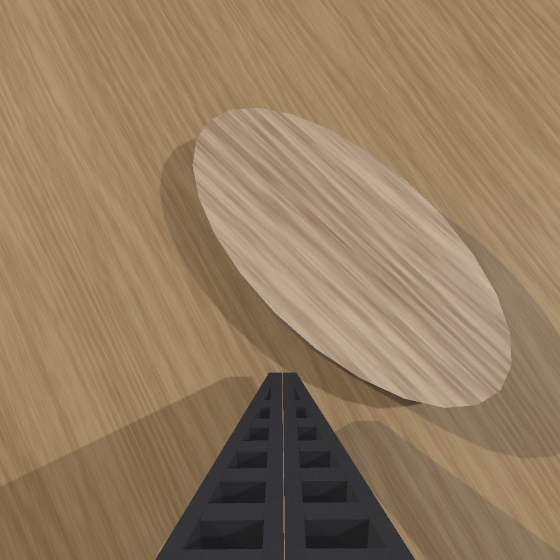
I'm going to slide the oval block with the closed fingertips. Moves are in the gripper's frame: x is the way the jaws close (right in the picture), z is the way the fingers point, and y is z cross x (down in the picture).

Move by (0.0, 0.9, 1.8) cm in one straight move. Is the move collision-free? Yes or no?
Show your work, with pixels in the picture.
Path of the gripper's tip: (282, 388) to (282, 383)
Height above the table: 1.4 cm to -0.6 cm
After 1.2 cm, a finger hits the table at (283, 400).
Answer: No

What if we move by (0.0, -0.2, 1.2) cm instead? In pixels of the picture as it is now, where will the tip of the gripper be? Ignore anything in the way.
(281, 364)

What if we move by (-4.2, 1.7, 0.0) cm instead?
(156, 436)
